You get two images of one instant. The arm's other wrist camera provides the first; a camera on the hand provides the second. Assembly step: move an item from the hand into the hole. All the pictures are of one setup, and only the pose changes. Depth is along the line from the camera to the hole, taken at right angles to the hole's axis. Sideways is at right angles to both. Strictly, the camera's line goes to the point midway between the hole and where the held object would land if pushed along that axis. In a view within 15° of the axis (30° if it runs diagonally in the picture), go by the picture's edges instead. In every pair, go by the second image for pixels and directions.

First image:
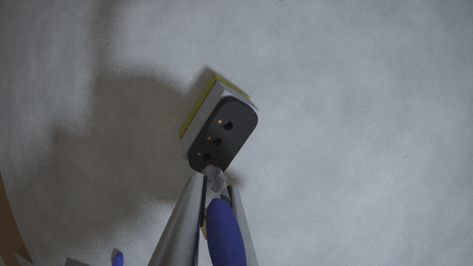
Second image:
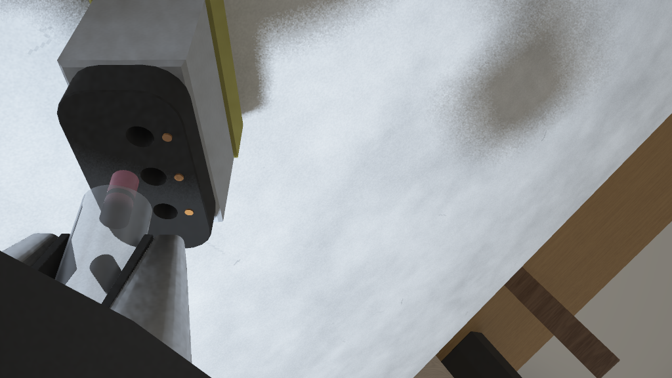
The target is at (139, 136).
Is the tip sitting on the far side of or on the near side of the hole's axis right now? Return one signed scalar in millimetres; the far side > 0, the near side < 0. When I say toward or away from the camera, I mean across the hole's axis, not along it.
0
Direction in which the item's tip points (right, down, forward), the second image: [-0.06, -0.73, 0.68]

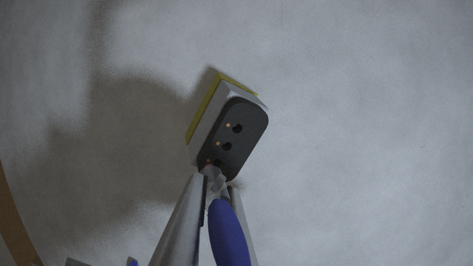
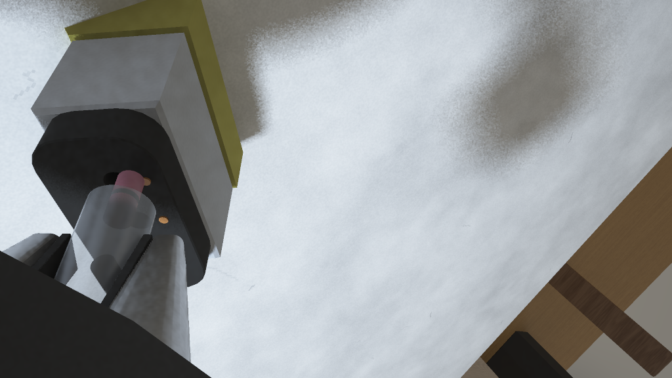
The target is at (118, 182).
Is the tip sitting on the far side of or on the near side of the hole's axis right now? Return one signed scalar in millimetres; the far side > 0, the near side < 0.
-5
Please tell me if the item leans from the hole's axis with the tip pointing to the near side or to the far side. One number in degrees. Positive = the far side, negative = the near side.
0
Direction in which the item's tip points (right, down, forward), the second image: [-0.01, -0.73, 0.69]
